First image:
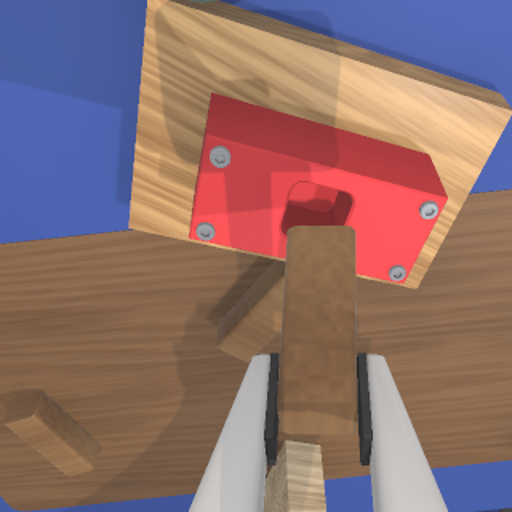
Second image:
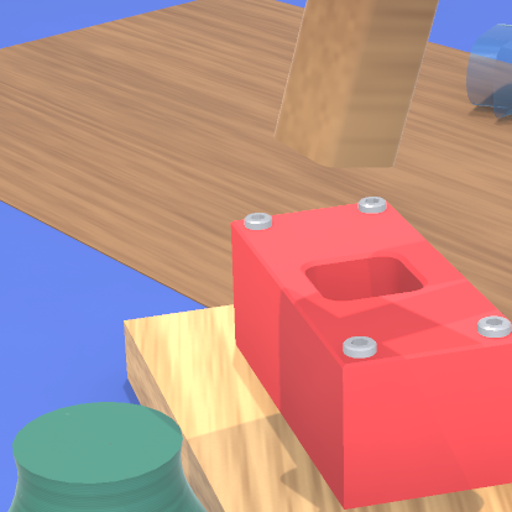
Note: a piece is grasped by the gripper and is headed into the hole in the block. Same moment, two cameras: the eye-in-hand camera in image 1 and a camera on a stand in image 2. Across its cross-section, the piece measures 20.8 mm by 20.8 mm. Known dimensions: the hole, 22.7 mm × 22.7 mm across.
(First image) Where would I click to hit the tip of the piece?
[322, 249]

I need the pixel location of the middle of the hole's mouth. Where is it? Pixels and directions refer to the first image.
[316, 216]

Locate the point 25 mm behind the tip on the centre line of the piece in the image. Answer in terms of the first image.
[320, 314]

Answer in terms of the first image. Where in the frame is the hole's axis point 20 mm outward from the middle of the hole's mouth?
[320, 248]

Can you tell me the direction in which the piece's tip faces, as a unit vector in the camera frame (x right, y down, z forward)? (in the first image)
[0.02, -0.88, 0.47]

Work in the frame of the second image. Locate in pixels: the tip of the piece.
[333, 150]

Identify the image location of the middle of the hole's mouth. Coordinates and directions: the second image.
[363, 275]

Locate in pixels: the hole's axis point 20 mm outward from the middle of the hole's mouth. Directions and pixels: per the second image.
[362, 192]

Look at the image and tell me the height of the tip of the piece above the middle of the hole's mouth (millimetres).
31.7 mm

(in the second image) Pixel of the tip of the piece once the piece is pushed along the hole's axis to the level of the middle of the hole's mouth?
[335, 285]

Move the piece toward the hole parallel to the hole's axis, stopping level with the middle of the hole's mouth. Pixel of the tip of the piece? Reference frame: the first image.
[314, 196]

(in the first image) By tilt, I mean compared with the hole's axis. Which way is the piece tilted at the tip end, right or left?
Right

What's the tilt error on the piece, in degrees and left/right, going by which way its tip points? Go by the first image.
7.2° right

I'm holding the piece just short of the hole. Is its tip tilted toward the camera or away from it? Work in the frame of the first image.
Toward the camera.

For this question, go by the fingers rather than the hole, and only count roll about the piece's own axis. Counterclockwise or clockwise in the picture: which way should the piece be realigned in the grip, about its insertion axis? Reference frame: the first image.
clockwise

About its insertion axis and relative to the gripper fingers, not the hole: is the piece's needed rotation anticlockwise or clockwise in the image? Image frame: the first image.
clockwise

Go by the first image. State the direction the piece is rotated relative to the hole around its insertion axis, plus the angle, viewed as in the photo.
counterclockwise, 19.9°

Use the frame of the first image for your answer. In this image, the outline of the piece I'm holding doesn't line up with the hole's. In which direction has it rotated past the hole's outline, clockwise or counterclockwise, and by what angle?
Counterclockwise, 19.9°.

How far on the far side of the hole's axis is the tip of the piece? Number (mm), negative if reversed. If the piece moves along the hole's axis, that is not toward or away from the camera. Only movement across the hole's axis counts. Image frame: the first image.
-8.1

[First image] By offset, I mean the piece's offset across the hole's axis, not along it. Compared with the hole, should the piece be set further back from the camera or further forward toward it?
Further back

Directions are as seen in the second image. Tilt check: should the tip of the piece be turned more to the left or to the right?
right

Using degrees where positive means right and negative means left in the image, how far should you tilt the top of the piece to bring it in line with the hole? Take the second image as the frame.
-14.5°
